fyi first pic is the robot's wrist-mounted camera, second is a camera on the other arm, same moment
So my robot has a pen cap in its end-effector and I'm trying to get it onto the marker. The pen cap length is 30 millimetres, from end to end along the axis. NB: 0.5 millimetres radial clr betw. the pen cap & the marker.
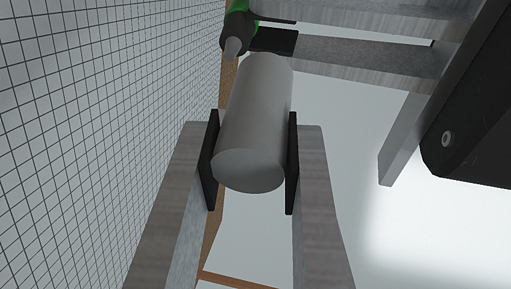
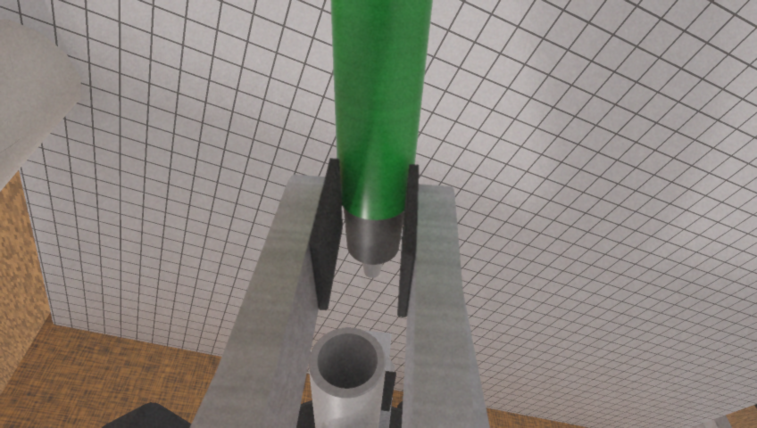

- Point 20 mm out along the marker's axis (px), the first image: (211, 104)
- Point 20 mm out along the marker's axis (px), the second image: (370, 330)
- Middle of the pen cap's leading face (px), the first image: (265, 76)

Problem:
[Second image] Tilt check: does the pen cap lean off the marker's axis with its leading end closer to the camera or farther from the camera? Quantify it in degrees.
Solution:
Farther, 1°
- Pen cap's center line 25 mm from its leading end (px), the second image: (347, 418)
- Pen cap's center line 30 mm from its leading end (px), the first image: (247, 172)
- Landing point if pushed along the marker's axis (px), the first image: (270, 51)
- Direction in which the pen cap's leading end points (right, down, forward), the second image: [0.05, -0.74, -0.67]
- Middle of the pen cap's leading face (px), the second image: (347, 359)
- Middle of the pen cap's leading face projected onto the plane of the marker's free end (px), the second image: (346, 325)
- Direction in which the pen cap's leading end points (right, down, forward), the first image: [0.14, -0.75, 0.65]

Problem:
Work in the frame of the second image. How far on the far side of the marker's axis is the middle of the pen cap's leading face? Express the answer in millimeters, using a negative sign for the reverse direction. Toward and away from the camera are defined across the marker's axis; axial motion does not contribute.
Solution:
-11.5

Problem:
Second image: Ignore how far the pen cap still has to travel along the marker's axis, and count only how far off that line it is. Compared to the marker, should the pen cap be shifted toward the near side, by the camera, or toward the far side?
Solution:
Toward the far side, 11.5 mm.

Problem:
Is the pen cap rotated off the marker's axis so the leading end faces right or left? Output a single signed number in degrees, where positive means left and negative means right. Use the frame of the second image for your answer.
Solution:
-1
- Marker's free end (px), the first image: (228, 57)
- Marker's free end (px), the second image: (372, 271)
